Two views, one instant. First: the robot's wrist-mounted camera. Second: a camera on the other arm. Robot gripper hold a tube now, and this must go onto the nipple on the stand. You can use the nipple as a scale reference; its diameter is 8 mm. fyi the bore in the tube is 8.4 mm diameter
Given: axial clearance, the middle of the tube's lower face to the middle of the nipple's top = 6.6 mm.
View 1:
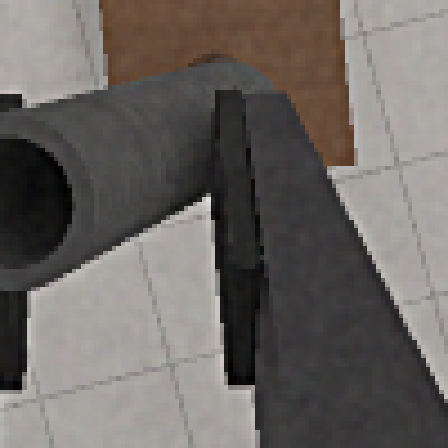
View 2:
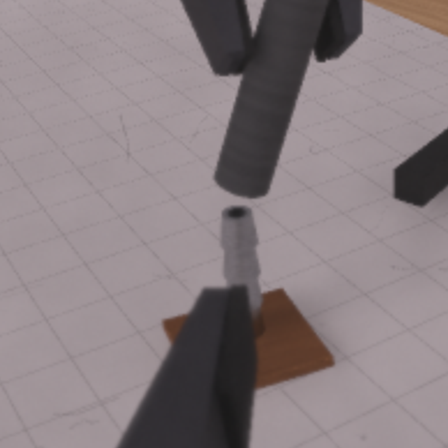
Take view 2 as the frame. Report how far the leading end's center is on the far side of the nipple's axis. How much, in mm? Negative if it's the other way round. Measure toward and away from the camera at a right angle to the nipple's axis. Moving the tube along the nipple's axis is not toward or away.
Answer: -0.4
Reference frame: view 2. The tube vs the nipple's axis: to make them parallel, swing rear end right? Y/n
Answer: No
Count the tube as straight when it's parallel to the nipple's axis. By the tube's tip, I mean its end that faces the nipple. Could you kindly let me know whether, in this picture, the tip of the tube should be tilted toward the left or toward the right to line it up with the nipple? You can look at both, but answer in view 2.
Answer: The tip should be tilted toward the right.
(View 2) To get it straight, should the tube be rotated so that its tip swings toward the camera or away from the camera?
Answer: Away from the camera
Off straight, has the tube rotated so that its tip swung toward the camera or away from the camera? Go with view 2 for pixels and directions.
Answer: Toward the camera
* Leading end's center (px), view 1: (228, 117)
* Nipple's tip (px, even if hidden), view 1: (234, 115)
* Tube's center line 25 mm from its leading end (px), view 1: (151, 147)
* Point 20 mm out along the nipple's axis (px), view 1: (252, 144)
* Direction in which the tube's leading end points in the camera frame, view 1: [0.34, 0.03, 0.94]
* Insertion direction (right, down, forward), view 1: [0.02, 0.01, 1.00]
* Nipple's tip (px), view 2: (236, 212)
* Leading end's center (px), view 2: (240, 184)
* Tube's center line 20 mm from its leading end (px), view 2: (268, 92)
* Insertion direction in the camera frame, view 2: [0.00, 0.88, 0.47]
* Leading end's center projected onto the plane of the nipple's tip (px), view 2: (243, 213)
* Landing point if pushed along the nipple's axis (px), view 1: (223, 109)
